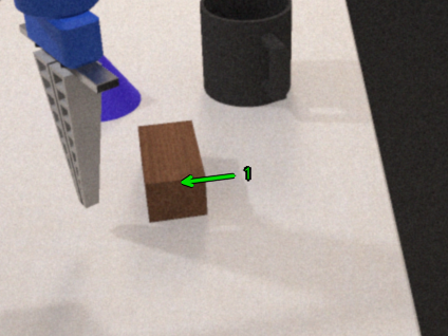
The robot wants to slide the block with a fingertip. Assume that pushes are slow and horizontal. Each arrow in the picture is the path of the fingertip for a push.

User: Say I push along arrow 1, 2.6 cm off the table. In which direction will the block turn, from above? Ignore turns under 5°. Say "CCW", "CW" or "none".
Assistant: CW

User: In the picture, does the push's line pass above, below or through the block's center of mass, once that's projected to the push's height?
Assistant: Below it

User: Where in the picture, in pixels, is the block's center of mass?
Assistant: [171, 169]

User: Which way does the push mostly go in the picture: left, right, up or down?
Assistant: left
